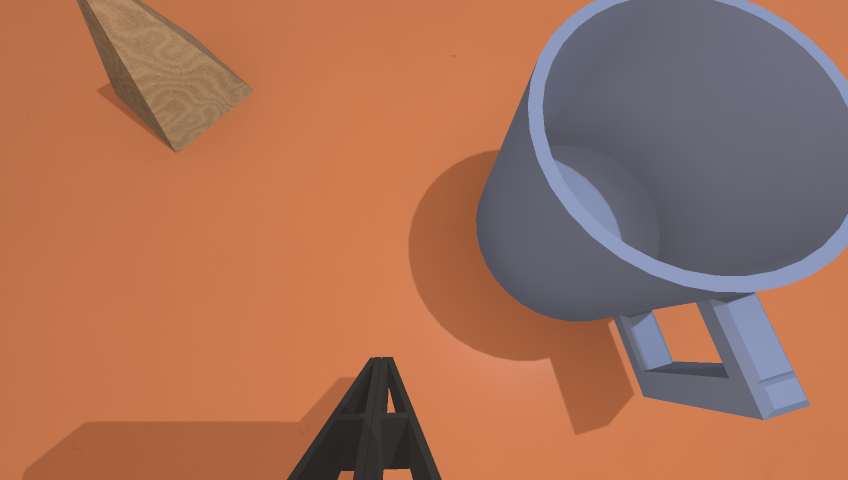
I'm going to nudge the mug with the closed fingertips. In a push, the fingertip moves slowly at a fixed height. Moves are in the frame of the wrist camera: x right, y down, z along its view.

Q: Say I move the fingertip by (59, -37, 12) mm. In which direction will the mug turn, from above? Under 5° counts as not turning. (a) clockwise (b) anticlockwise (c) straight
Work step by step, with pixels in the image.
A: The push goes from (382, 370) to (564, 246).
In the image, it goes mostly right.
The center of mass is at (612, 212). Projected to the push's height, it's at (617, 208).
The push's line passes through the center of mass.
Pushing right, through the center of mass, slides it with almost no turn.
Answer: c

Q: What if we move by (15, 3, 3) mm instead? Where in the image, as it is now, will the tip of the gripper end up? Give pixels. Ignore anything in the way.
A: (433, 375)

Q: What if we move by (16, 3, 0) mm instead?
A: (435, 380)
